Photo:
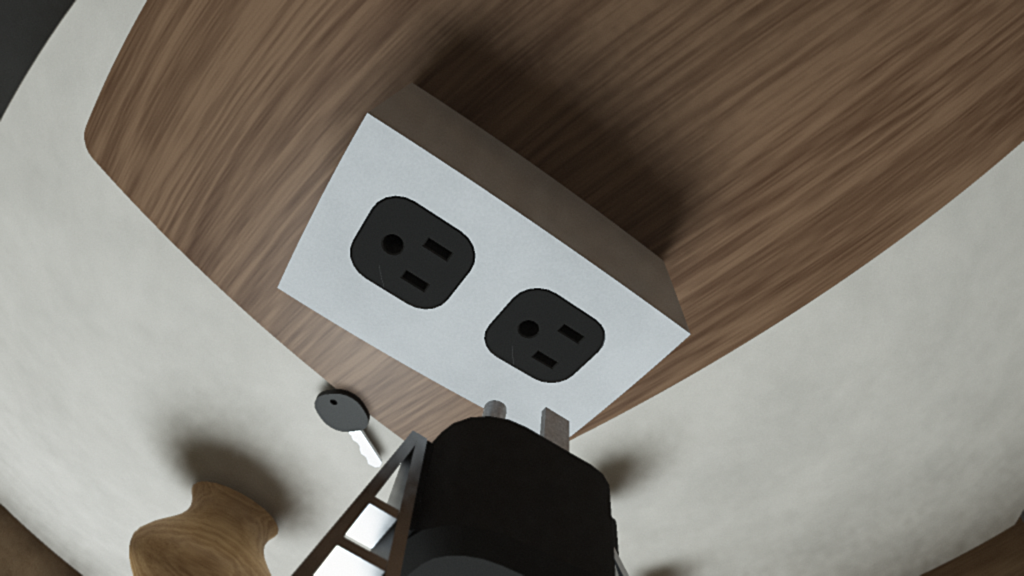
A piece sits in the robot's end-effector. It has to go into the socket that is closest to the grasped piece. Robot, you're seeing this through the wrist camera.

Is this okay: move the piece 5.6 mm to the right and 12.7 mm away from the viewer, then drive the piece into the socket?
No. Tilt the piece's tail end 8° away from the viewer, pivoting on its tip. Then make that move, and slide it straight in.
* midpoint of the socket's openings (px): [544, 338]
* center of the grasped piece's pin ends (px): [518, 421]
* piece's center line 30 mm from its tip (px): [504, 531]
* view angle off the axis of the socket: 38°
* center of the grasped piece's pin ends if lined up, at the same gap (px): [541, 459]
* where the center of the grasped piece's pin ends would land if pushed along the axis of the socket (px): [527, 302]
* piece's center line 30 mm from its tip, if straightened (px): [508, 544]
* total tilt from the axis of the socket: 8°
